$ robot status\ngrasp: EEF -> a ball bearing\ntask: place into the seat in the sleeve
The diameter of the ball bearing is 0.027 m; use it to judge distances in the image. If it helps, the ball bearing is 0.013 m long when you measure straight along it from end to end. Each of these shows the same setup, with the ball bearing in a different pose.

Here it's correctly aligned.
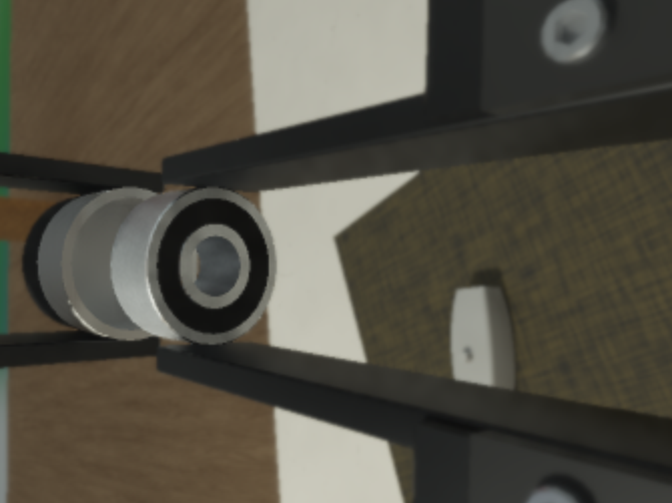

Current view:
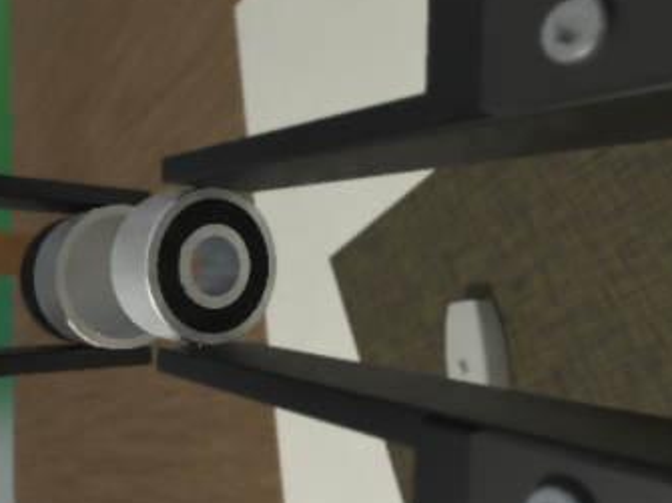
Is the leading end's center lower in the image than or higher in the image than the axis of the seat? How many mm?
1.6 mm higher

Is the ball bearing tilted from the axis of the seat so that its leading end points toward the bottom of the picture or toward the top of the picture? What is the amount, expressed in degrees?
3 deg up

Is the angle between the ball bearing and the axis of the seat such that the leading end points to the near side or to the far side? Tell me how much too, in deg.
0 deg
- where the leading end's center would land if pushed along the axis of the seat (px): (116, 270)
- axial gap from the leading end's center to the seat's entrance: 25.3 mm
